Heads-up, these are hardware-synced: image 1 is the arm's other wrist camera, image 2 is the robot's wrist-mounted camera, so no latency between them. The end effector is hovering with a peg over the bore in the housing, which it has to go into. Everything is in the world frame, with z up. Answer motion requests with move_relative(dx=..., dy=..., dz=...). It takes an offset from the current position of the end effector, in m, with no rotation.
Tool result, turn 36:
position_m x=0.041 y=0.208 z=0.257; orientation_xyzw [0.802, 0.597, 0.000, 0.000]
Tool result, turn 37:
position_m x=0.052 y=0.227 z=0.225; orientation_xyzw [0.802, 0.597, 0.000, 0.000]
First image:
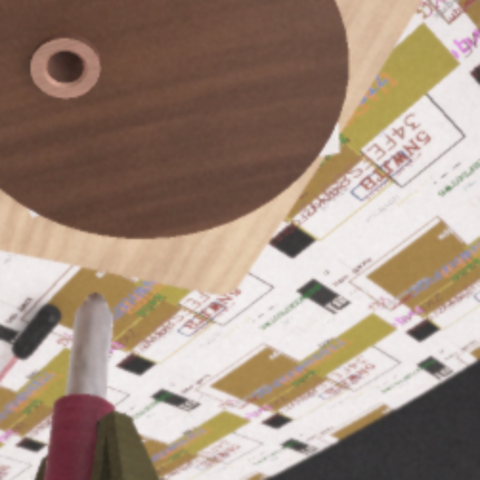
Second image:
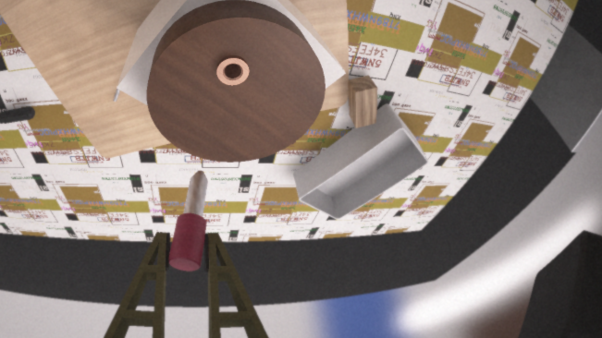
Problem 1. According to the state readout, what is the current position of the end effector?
x=0.052 y=0.227 z=0.225

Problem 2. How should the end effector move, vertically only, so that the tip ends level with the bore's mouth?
move_relative(dx=0.000, dy=0.000, dz=-0.054)

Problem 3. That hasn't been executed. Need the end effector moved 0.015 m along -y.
move_relative(dx=0.000, dy=-0.015, dz=0.000)

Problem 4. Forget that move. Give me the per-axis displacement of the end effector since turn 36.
x=0.011 y=0.019 z=-0.032
